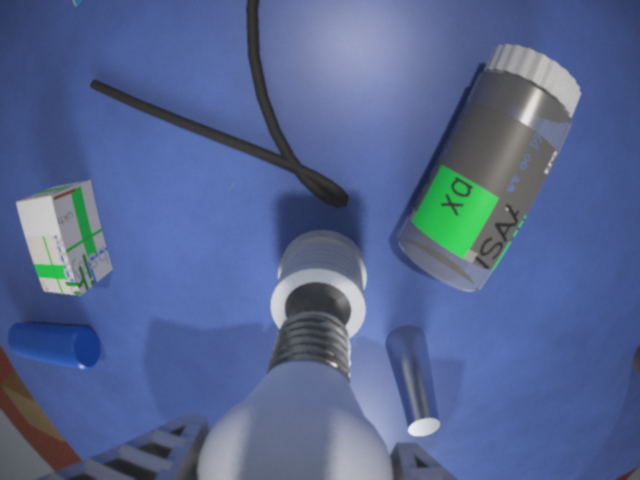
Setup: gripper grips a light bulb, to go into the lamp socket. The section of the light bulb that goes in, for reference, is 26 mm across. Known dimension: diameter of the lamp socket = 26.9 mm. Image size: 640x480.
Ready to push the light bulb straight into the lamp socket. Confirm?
Yes. It's lined up and straight, so slide it straight in.
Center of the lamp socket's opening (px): (317, 311)
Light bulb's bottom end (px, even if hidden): (314, 337)
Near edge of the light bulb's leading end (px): (317, 311)
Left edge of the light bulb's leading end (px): (281, 333)
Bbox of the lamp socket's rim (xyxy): [284, 282, 351, 336]
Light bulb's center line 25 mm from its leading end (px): (307, 389)
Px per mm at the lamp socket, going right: 2.5
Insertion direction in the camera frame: [0.07, -0.37, 0.93]
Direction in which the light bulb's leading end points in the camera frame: [0.07, -0.37, 0.93]
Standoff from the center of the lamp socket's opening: 17.2 mm
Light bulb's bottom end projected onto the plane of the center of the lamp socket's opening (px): (317, 310)
